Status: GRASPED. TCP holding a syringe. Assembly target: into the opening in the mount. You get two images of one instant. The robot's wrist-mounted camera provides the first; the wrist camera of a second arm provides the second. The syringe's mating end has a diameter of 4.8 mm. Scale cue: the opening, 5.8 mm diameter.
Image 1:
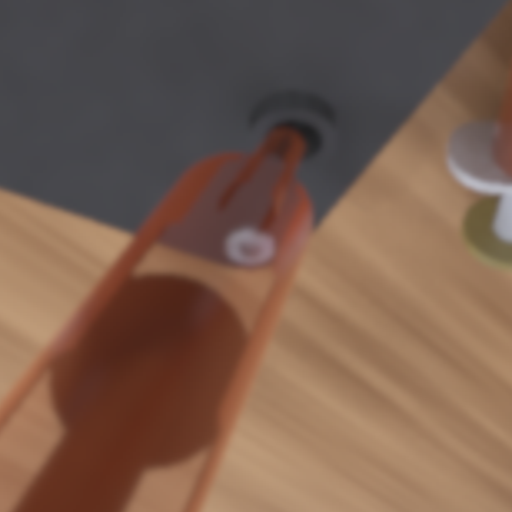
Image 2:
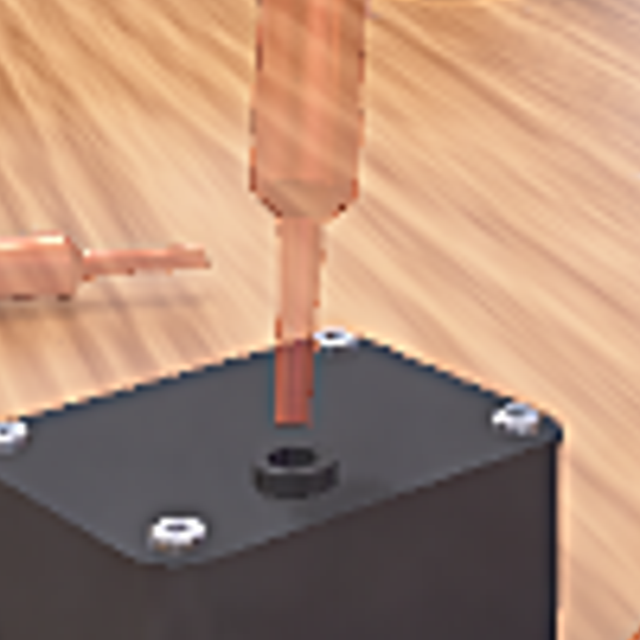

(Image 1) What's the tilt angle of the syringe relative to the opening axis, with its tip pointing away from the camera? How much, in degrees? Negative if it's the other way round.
29
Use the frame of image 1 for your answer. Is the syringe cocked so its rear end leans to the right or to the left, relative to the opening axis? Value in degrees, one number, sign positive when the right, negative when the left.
-7
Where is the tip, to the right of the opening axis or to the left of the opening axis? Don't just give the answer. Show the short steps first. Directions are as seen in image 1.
Tip at [284, 146], opening at [293, 141]
Gap along the axis ≈ 3.0 mm
Pushed straight in, it lands at [284, 126]
Its miss has a component of 9.6 px to the left
Scale that way ≈ 10.18 px/mm
Offset = 9.6 / 10.18 = 0.9 mm
So: left
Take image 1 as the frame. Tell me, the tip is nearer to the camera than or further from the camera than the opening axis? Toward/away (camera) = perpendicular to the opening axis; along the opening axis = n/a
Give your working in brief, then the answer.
Image 1: tip at [284, 146], opening at [293, 141]
Image 2: tip at [291, 424], opening at [293, 458]
Let g be the gap along the axis, d the offset away from image 1's camera, and s the offset to the right in image 1
s ≈ -0.9 mm
In image 1 it looks 0.6 mm out along the axis: 0.68 g + 0.73 d = 0.6
In image 2 it looks 3.6 mm out along the axis: 0.92 g - 0.35 d - 0.18 s = 3.6
Solving: g = 3.0 mm, d = -2.0 mm
So: nearer
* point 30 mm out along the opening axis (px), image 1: [288, 376]
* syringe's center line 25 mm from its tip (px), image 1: [240, 220]
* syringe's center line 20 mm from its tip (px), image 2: [301, 240]
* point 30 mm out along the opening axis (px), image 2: [279, 182]
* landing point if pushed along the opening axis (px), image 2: [293, 450]
